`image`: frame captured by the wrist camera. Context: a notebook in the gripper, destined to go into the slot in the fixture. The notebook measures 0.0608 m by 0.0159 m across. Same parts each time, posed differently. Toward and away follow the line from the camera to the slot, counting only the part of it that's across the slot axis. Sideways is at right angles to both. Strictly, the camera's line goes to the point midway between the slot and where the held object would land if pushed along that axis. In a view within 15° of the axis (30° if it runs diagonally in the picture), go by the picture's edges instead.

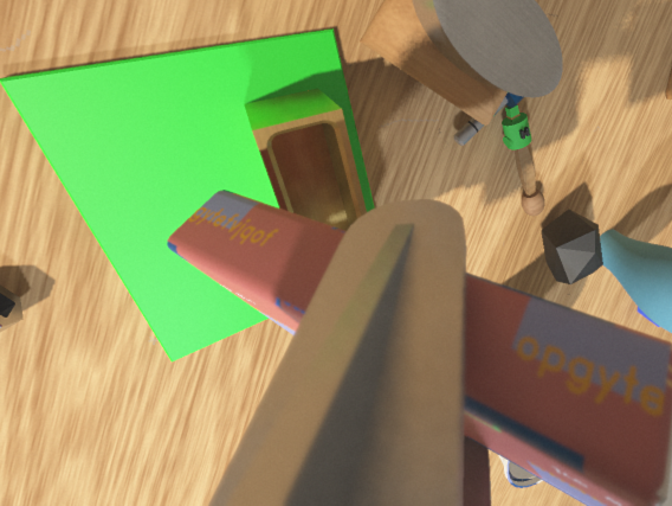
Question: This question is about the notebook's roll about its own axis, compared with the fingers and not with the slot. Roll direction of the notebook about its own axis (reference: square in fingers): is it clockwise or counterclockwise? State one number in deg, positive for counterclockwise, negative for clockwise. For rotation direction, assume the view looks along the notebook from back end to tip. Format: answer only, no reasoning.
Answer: 20

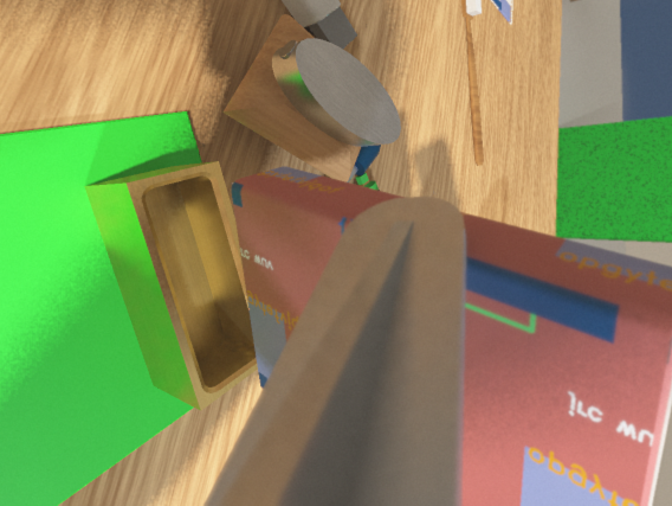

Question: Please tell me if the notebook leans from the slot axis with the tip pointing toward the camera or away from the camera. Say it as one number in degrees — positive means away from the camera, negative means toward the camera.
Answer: -7

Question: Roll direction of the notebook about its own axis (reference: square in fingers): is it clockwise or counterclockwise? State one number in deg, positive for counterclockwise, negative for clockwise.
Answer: -12

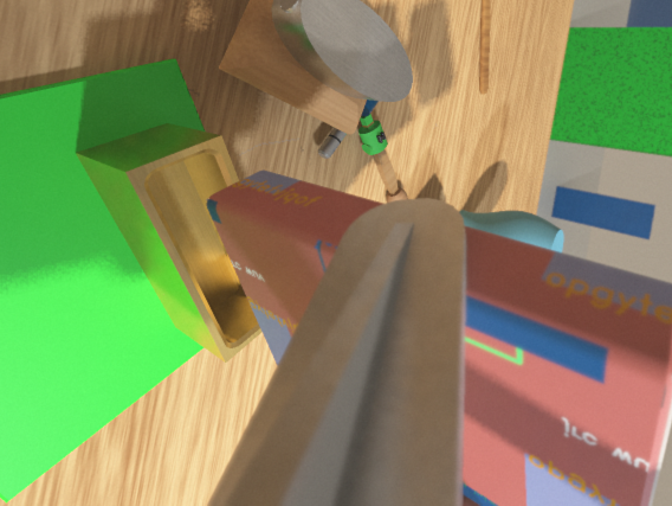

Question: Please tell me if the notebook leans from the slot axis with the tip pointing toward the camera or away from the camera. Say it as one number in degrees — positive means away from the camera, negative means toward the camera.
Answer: 0

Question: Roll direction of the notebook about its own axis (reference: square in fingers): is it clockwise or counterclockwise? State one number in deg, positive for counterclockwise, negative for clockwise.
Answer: 0

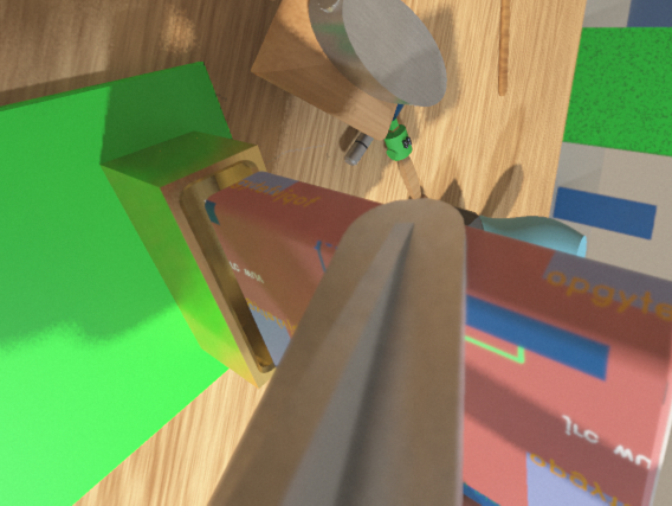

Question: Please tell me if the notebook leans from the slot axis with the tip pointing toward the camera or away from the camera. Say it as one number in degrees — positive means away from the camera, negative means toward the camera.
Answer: 0

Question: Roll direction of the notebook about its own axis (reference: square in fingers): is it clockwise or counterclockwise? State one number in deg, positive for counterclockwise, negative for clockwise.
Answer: 0
